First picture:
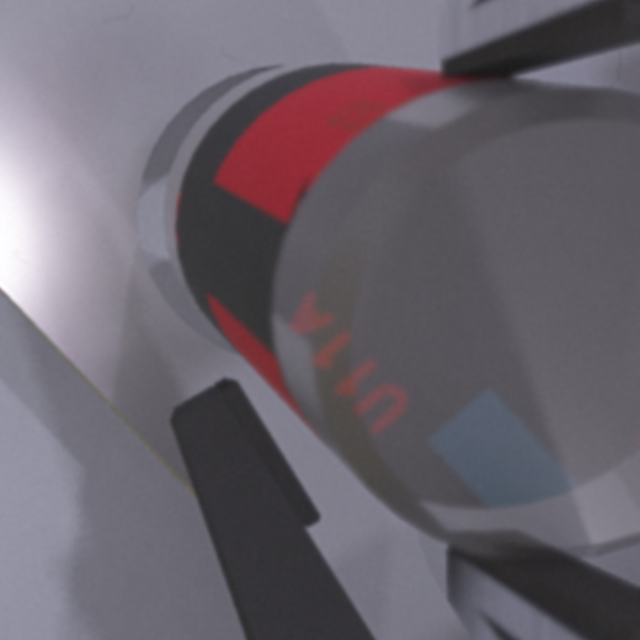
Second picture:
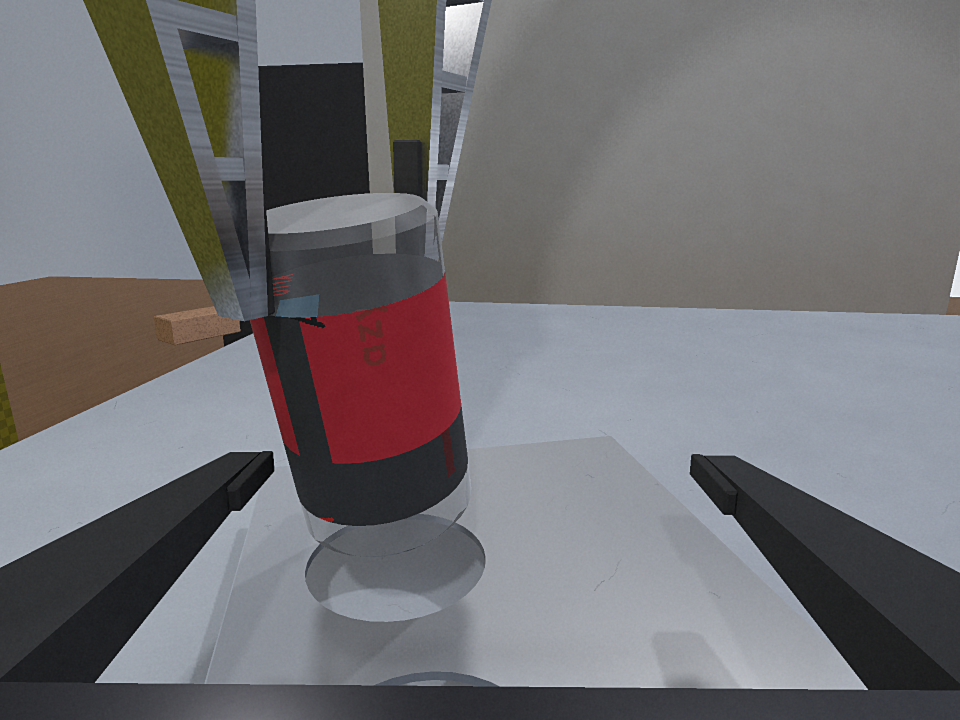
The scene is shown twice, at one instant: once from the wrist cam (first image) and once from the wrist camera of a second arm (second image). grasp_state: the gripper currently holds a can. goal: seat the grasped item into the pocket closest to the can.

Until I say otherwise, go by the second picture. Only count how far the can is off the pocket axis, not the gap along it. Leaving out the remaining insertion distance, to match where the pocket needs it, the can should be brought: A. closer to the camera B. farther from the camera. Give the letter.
A
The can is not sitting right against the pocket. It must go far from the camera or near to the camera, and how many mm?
Near to the camera, by 1 mm.
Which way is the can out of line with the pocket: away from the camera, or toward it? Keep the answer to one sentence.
It is out of line away from the camera.
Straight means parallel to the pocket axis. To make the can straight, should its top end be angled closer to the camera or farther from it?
It should be angled farther from the camera.
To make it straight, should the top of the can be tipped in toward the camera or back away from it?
It should be tipped 8 degrees back away from the camera.
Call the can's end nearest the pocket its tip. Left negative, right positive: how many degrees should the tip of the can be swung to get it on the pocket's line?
-6°
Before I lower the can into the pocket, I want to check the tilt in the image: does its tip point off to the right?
Yes
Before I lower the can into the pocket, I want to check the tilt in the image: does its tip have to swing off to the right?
No
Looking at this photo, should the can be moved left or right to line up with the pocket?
It should be moved right.
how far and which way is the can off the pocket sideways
1 mm left
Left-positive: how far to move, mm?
-1 mm
